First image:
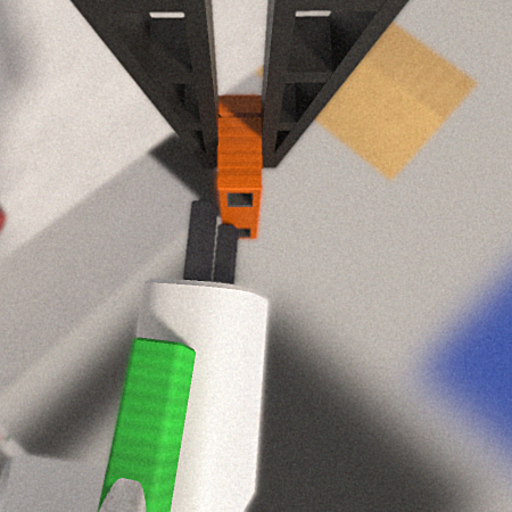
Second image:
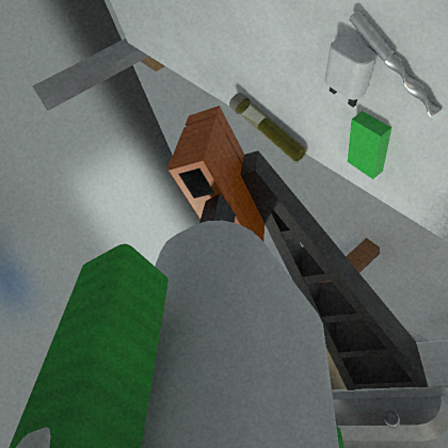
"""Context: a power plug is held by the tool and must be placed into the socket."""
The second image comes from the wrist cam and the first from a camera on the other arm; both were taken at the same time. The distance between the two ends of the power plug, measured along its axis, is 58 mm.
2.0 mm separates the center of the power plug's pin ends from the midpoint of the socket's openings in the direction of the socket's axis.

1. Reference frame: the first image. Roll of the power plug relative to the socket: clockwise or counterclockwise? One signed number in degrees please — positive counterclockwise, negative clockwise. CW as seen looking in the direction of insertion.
+11

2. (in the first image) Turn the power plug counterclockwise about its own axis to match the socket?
No

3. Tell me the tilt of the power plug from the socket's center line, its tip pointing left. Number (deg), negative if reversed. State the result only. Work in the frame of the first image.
-5

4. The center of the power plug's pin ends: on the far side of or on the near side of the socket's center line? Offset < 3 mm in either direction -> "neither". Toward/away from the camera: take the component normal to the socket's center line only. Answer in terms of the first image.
Near side

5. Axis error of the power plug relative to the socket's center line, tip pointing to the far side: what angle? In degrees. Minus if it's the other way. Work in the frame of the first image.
-8
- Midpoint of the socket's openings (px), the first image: (240, 218)
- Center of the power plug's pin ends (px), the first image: (218, 215)
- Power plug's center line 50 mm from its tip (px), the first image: (194, 461)
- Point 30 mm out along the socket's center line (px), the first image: (240, 350)
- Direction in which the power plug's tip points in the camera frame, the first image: [0.09, -0.97, 0.23]
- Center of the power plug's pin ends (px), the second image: (247, 240)
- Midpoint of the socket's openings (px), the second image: (217, 217)
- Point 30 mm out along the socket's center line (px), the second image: (191, 346)
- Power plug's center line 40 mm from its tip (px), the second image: (229, 428)
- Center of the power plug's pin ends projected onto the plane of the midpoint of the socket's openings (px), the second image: (248, 233)
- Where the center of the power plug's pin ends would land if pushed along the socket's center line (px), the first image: (218, 207)

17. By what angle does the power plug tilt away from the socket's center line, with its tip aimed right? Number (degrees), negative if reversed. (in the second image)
0

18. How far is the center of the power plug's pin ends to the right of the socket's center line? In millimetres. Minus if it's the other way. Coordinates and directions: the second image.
+7.7

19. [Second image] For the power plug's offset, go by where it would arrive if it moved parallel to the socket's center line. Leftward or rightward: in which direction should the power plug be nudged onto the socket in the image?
Leftward
